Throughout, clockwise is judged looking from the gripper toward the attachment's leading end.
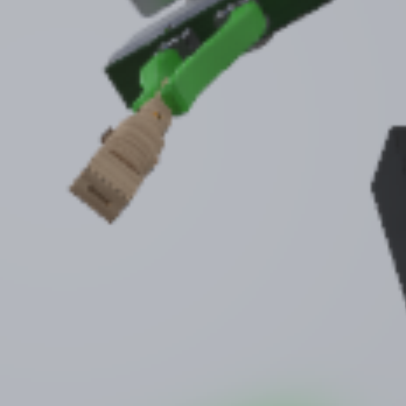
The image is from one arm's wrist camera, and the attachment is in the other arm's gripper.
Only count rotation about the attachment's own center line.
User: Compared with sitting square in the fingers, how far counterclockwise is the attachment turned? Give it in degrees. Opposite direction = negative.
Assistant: -21

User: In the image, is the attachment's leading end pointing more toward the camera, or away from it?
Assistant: toward
